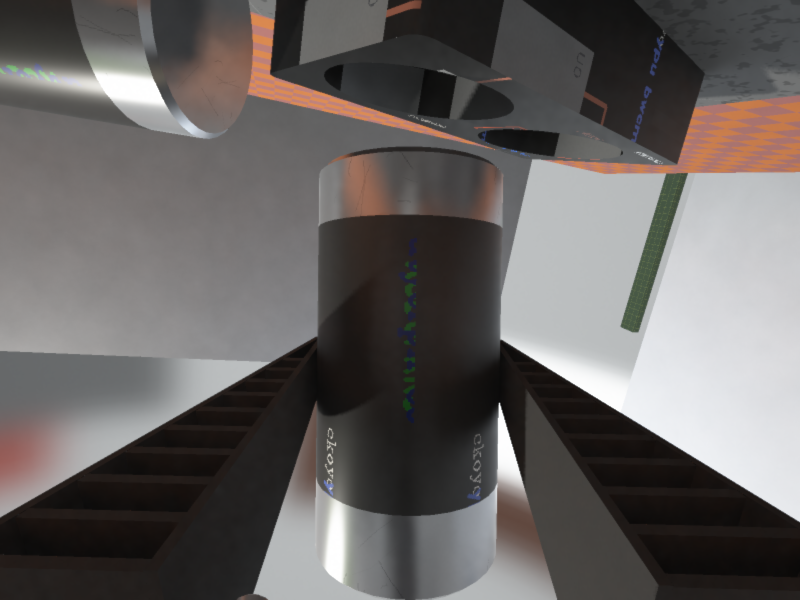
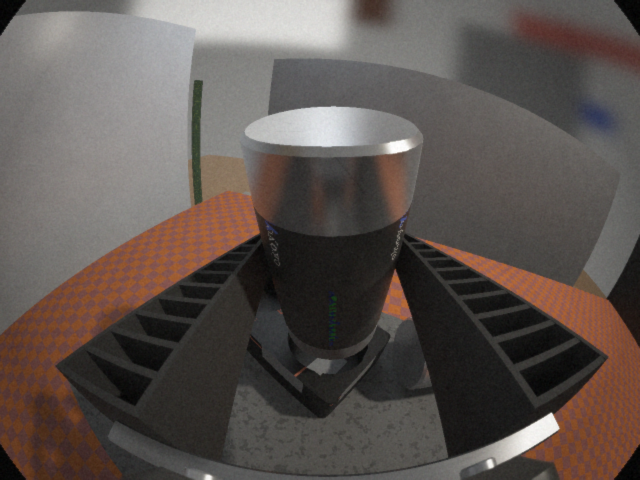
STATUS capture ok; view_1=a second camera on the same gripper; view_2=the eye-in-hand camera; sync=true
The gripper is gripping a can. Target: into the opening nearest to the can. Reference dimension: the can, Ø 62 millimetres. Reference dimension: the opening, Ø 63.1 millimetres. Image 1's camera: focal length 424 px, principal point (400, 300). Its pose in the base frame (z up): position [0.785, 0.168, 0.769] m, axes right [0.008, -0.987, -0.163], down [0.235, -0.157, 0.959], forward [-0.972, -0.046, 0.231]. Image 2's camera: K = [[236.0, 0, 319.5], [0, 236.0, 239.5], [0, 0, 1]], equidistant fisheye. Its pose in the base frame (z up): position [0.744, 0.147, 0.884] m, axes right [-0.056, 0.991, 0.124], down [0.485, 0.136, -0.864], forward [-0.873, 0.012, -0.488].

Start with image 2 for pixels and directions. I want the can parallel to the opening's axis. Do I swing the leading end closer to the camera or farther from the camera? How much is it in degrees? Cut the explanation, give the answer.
14° closer
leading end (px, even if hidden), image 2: (331, 319)
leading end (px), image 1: (410, 175)
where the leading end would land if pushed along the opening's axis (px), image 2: (326, 340)
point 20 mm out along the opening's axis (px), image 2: (332, 322)
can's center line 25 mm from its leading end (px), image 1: (409, 248)
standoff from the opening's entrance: 25.5 mm
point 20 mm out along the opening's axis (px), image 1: (408, 158)
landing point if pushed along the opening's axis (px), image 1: (424, 95)
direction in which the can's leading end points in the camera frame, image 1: [0.01, -1.00, -0.02]
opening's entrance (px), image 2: (328, 338)
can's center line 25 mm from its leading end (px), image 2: (331, 299)
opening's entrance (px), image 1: (418, 96)

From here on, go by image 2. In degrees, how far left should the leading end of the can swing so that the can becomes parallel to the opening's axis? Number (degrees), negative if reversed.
+6
